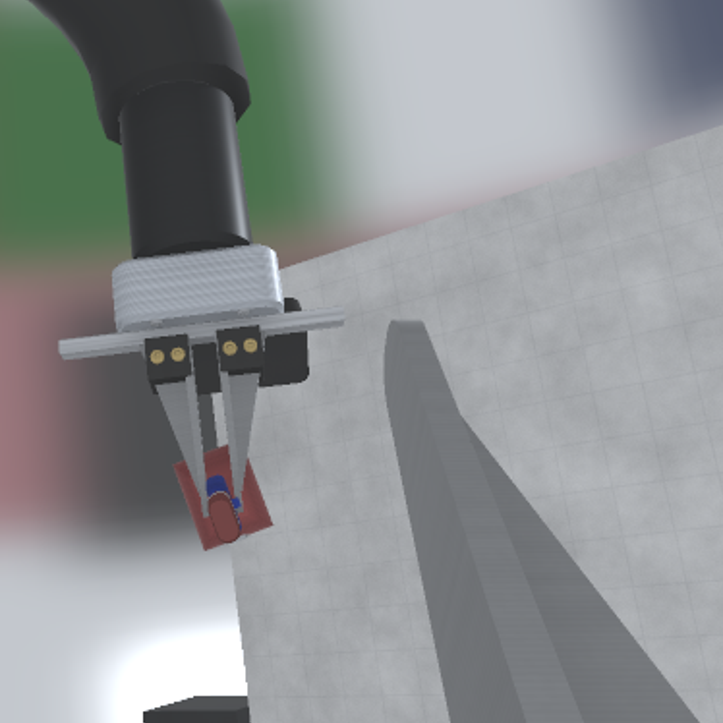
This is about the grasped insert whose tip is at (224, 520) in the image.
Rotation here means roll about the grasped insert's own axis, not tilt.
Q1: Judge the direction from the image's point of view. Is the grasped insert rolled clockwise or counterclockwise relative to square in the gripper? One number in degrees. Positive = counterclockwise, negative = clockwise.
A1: 14

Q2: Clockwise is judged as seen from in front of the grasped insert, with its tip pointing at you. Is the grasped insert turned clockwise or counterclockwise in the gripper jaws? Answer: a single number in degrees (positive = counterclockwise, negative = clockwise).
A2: 14

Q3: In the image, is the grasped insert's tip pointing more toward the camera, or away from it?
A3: toward
